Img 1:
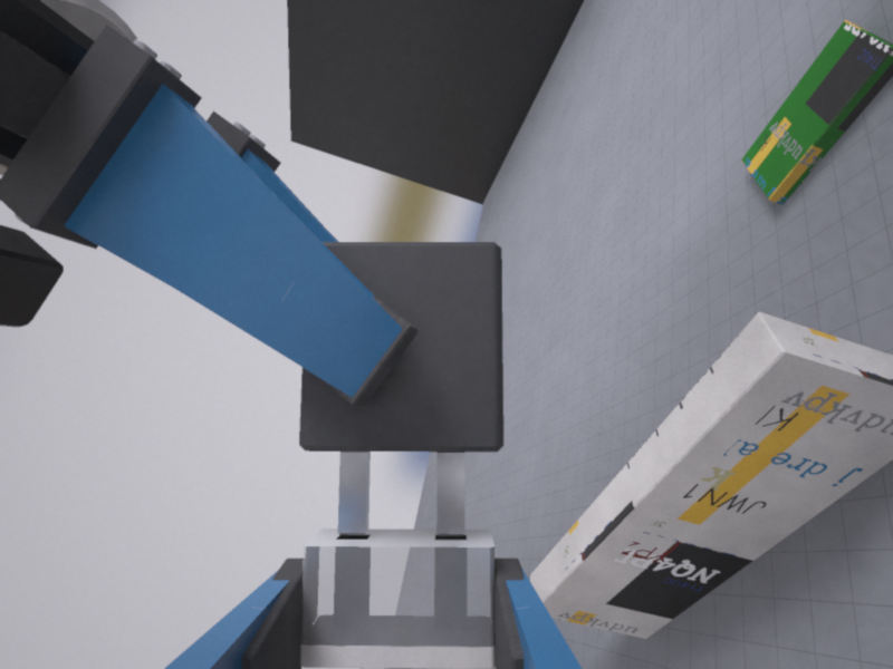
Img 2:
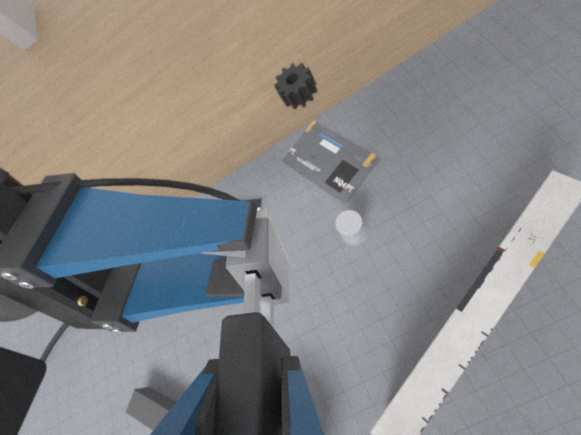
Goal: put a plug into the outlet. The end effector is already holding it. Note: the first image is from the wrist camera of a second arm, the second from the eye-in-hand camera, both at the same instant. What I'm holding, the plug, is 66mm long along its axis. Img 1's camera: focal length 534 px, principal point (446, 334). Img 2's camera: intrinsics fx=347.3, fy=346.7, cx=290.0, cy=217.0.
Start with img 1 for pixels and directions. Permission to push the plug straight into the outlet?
Yes. It's lined up and straight, so guide it straight in.
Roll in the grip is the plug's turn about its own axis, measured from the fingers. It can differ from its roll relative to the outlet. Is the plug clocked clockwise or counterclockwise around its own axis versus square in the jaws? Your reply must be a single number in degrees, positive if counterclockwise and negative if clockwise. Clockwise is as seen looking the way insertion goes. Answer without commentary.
13
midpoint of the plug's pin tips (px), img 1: (402, 533)
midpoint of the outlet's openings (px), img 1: (402, 537)
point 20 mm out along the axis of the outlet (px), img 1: (403, 447)
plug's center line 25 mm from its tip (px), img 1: (403, 421)
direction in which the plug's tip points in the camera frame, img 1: [0.00, 0.99, -0.13]
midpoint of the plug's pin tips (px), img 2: (260, 288)
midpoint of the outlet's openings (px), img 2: (261, 286)
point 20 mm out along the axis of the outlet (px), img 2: (260, 334)
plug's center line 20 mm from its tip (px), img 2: (259, 337)
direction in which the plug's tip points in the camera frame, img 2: [-0.04, -0.80, 0.59]
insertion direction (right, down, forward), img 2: [-0.04, -0.80, 0.59]
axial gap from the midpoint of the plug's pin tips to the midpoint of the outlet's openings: 0.9 mm
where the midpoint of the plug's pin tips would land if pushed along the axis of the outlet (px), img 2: (260, 286)
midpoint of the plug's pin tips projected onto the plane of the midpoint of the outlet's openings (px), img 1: (402, 537)
